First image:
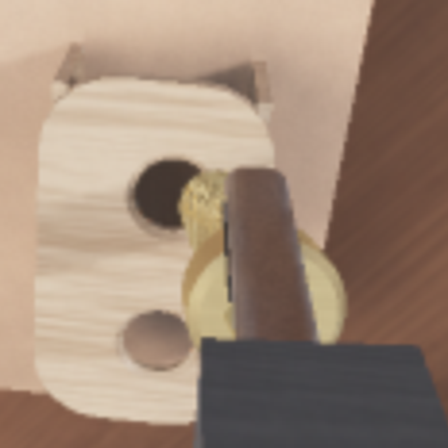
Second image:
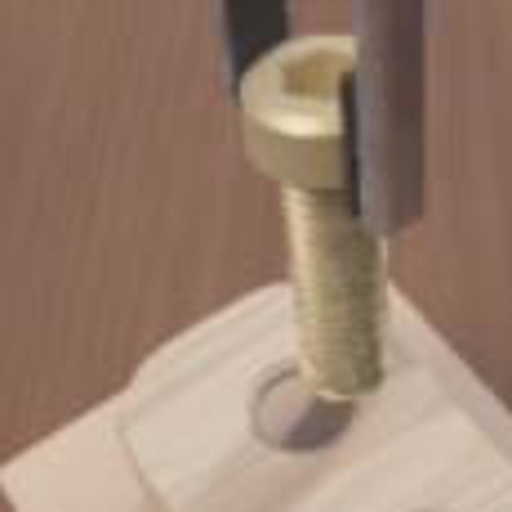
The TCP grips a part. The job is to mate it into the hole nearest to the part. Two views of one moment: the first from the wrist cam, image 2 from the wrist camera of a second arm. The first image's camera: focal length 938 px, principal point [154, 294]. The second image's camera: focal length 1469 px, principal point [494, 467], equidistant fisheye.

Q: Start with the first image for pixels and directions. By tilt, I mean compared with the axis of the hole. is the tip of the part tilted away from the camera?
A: yes

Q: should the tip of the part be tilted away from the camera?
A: no

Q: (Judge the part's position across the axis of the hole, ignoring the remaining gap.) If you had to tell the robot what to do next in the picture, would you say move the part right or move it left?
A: I'd say move it left.

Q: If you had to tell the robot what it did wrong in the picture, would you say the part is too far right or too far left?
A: I'd say it's too far right.
